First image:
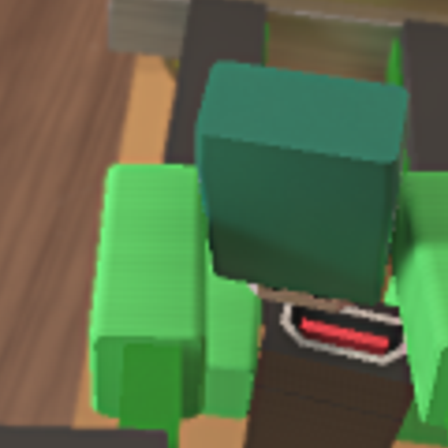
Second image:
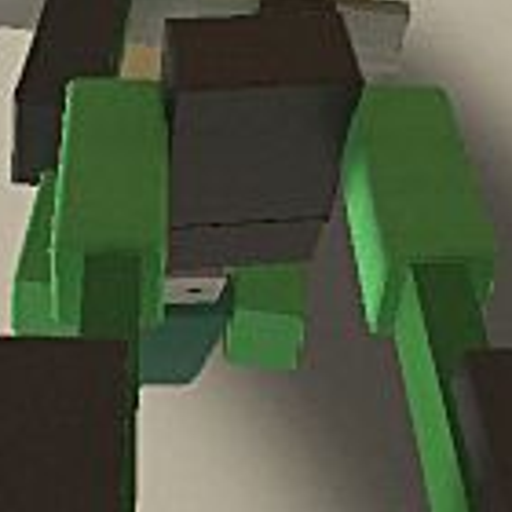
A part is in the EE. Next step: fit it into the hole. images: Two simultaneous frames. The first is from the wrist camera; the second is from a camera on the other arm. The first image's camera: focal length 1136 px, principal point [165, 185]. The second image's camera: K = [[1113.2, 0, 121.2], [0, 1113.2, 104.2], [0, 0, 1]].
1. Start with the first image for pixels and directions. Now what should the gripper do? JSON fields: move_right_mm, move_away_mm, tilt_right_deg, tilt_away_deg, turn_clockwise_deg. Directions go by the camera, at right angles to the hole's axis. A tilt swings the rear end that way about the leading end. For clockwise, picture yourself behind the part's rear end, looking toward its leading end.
{"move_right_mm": 6.7, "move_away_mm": 0.2, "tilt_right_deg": 4, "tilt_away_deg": 9, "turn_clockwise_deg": 0}
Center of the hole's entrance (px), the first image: [345, 330]
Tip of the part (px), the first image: [301, 289]
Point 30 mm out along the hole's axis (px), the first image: [385, 194]
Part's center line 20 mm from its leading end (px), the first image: [301, 216]
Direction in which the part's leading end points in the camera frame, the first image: [0.10, 0.48, 0.87]
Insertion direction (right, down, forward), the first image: [-0.02, 0.59, 0.80]
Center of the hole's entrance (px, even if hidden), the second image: [229, 232]
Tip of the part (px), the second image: [176, 264]
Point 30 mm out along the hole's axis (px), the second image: [209, 339]
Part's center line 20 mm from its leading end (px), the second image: [154, 316]
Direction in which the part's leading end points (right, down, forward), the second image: [0.13, -0.52, -0.84]
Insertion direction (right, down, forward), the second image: [0.03, -0.64, -0.76]
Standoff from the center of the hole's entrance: 7.1 mm
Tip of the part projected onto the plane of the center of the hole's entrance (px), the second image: [180, 236]
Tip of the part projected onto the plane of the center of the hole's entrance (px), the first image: [294, 318]
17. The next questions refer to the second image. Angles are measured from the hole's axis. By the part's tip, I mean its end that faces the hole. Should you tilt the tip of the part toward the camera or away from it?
away
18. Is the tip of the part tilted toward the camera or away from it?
toward
